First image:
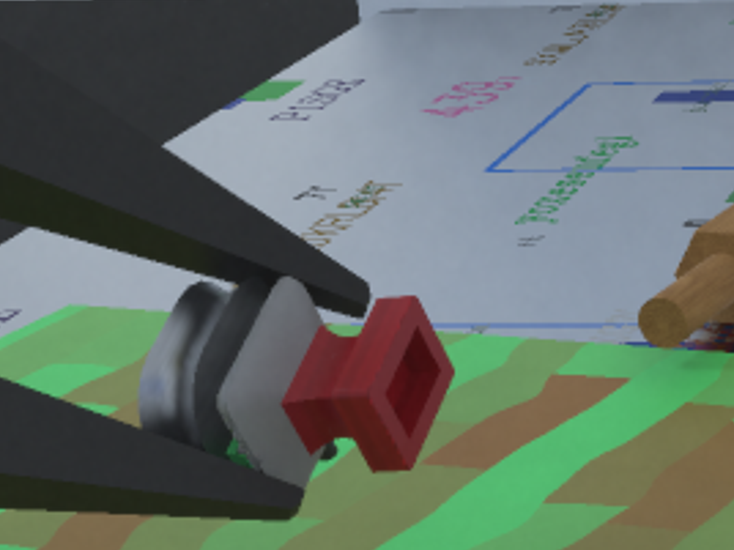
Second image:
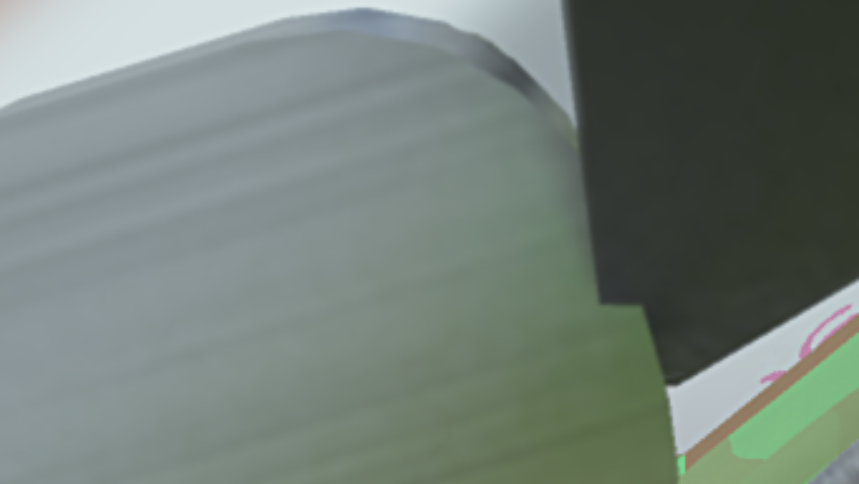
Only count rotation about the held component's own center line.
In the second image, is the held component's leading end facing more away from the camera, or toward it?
away

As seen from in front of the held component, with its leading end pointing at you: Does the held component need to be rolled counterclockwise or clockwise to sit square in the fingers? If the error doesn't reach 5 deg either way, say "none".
counterclockwise

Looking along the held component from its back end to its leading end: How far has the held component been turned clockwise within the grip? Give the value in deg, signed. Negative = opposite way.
-16
